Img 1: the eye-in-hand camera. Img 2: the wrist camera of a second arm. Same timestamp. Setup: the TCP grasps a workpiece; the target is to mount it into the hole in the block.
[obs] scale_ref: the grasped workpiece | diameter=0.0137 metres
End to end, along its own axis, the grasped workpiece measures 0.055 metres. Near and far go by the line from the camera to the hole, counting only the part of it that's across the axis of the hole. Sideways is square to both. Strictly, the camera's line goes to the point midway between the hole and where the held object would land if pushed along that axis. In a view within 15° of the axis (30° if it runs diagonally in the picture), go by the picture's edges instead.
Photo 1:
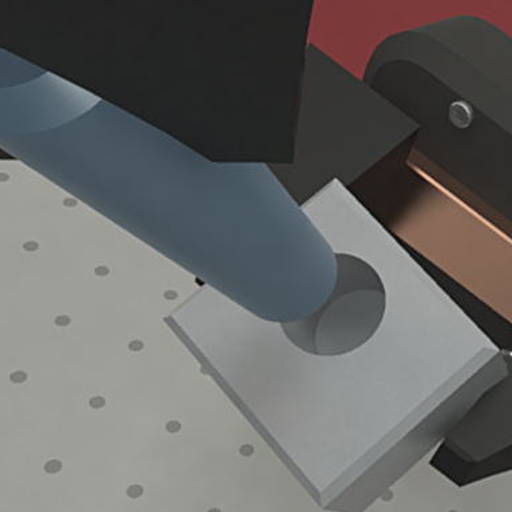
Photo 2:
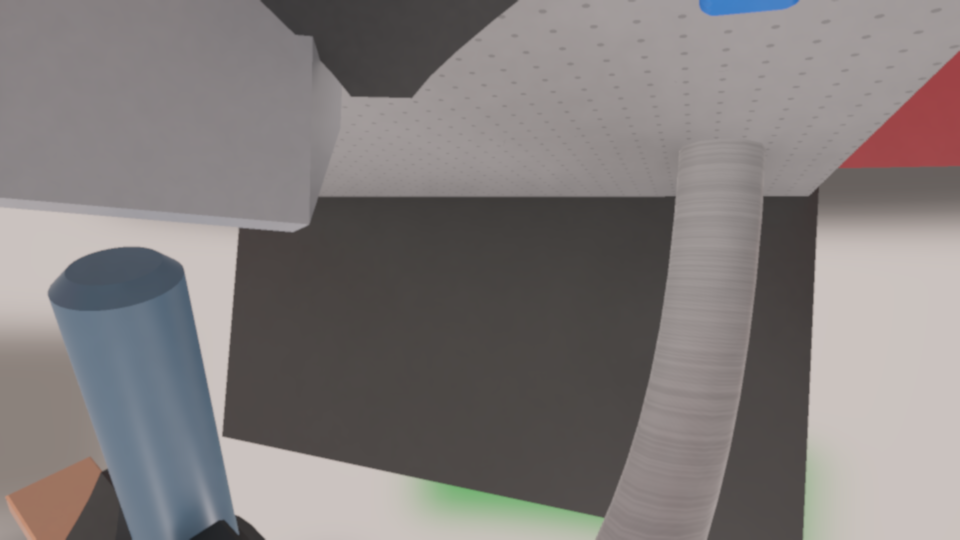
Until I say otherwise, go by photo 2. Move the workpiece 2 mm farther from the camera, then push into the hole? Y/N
No. That move goes the wrong way. Swing the workpiece's back end 5° left, pivoting on its tip. Shift the workpiece 2 mm closer to the camera. Then push it straight in.
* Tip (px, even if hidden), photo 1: (289, 276)
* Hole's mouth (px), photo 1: (331, 303)
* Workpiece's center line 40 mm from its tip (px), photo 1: (131, 133)
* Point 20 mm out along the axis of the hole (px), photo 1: (280, 252)
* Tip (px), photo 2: (115, 264)
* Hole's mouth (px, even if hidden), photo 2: (100, 166)
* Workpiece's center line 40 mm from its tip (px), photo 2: (179, 499)
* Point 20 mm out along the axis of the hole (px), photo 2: (126, 326)
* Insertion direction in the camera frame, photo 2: [0.16, -0.88, -0.45]
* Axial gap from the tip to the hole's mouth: 12 mm
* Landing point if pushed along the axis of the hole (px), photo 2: (98, 160)
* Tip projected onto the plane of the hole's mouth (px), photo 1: (320, 306)
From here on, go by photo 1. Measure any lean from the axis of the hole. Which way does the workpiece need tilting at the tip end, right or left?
Right
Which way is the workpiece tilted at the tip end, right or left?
Left
